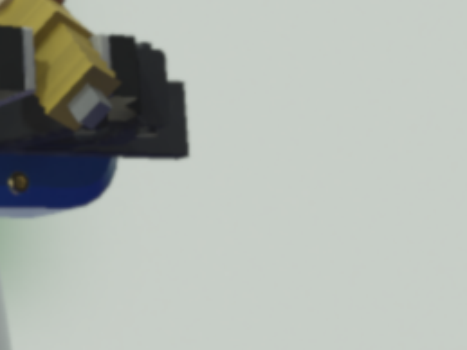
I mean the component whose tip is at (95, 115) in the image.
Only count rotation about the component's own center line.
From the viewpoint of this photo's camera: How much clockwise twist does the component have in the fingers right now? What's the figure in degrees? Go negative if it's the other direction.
25.2
